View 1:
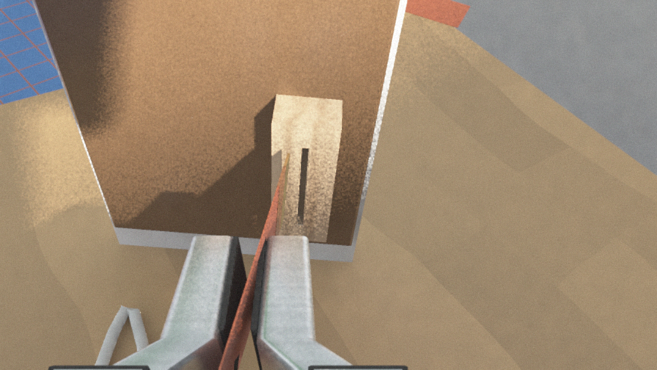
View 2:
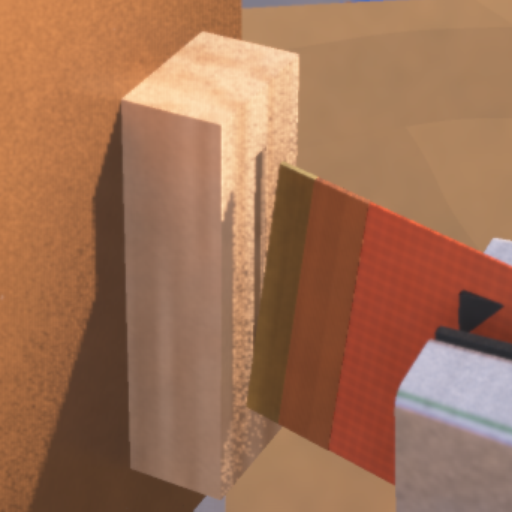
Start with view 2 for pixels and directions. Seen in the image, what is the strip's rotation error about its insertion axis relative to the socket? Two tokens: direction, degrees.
clockwise 2.9

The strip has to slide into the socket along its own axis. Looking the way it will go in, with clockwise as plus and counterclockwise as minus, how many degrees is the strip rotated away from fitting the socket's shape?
+2.9°

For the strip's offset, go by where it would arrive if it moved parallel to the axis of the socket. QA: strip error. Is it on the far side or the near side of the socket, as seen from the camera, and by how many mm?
Near side, 5 mm

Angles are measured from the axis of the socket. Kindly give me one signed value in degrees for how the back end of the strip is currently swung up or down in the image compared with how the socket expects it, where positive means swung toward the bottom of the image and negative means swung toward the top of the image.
+9.0°

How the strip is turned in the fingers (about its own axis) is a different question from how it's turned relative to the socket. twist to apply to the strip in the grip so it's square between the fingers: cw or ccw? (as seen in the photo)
ccw

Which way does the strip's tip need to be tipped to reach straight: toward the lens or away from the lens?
Toward the lens, by 3.9°.
